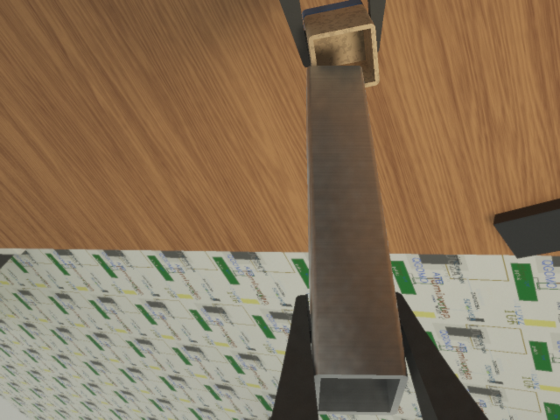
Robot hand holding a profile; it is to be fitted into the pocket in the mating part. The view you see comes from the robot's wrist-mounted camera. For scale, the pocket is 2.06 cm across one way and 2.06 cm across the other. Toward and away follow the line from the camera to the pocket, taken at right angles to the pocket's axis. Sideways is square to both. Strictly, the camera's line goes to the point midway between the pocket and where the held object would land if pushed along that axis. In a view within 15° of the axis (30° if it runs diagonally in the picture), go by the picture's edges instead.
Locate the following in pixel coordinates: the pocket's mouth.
[345, 61]

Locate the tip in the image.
[333, 89]

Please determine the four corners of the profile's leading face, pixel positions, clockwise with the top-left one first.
[306, 65], [362, 65], [357, 111], [305, 111]

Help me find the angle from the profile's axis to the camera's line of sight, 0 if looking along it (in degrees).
34

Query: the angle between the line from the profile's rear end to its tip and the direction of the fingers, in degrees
18

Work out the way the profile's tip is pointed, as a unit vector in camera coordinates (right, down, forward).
[0.02, -0.73, 0.69]

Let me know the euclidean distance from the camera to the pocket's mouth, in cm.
20.8 cm

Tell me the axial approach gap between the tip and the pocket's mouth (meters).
0.0023

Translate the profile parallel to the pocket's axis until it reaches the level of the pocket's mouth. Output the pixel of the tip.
[332, 86]

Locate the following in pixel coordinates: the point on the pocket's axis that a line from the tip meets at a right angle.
[345, 63]

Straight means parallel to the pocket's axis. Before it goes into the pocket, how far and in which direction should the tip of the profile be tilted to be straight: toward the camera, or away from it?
6° away from the camera

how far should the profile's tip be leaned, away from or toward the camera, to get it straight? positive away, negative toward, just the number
+6°

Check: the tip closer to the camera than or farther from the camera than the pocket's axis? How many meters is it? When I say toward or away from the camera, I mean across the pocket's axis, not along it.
0.0079 m farther

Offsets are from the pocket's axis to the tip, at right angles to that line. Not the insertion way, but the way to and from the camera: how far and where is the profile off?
7.9 mm too far from the camera

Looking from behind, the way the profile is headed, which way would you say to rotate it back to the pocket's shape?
Counterclockwise.

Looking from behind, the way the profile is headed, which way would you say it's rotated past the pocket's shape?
Clockwise.

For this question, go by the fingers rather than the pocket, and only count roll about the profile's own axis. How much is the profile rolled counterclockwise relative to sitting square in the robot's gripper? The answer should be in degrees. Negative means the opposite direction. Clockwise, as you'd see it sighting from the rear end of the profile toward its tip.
0

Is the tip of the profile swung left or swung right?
It's swung right.

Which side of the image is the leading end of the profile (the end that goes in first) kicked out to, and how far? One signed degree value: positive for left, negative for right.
-7°
